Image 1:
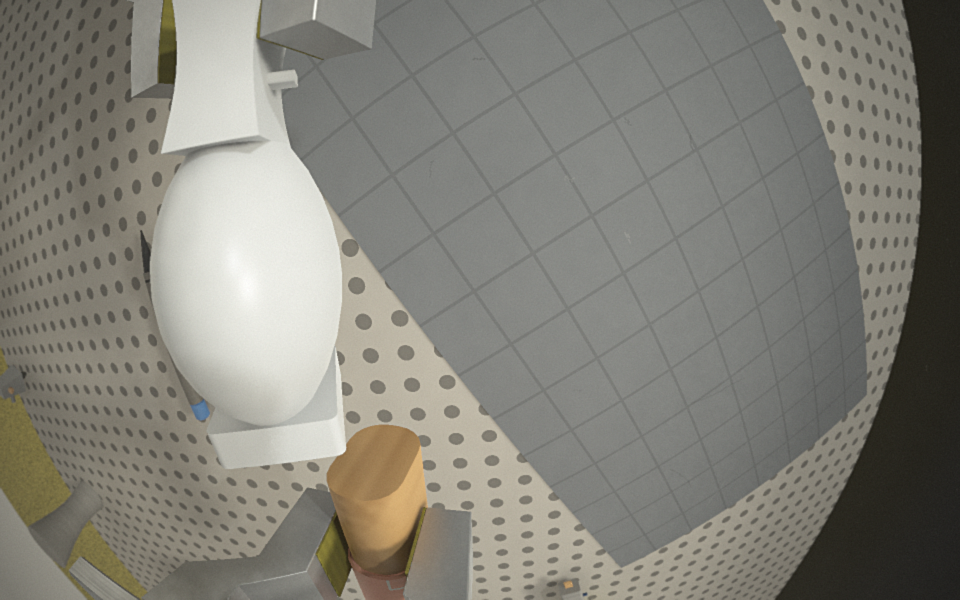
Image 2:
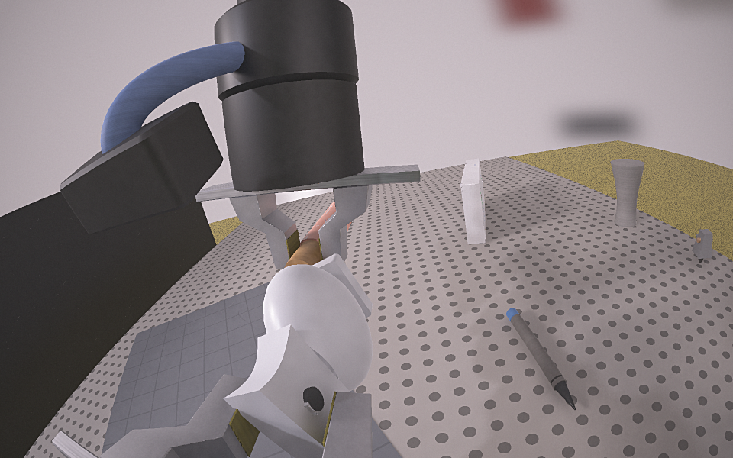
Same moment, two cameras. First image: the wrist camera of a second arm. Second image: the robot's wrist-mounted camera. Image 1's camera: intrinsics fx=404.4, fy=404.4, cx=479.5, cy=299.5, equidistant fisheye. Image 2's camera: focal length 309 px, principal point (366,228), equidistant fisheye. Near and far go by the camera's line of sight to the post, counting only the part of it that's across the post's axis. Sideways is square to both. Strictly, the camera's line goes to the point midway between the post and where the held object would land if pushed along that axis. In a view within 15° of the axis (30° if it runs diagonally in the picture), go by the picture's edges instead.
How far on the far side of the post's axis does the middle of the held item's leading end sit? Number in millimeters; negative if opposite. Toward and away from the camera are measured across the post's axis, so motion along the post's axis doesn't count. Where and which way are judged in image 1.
+12

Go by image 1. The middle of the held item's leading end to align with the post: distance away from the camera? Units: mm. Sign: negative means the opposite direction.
-12

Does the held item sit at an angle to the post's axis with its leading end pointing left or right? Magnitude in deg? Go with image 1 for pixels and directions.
right, 1 degree

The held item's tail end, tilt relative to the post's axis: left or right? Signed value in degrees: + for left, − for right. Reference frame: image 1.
+1

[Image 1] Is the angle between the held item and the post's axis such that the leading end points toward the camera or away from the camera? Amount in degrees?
toward, 1 degree

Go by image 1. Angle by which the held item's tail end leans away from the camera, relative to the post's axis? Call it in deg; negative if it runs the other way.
+1

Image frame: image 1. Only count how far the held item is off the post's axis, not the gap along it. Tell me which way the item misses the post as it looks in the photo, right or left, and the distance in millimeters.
Left, 16 millimeters

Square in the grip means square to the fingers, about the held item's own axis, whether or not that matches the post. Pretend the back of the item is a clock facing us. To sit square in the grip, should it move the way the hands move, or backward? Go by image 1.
It should move the way the hands move, 30°.

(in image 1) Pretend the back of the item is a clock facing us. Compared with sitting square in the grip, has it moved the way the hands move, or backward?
It has moved backward, 30°.

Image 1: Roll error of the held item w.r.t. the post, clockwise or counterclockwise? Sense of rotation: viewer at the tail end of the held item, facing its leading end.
counterclockwise
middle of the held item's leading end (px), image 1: (287,415)
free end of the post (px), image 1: (374,458)
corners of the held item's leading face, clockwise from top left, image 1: (247,385), (340,372), (347,455), (220,470)
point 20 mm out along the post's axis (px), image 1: (359,373)
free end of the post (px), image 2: (299,280)
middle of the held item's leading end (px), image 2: (334,289)
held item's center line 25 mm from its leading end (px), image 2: (324,320)
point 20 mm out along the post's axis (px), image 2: (286,301)
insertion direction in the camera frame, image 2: [0.12, -0.35, 0.93]
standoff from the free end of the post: 6 mm
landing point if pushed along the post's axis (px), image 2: (337,283)
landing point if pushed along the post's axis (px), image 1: (294,439)
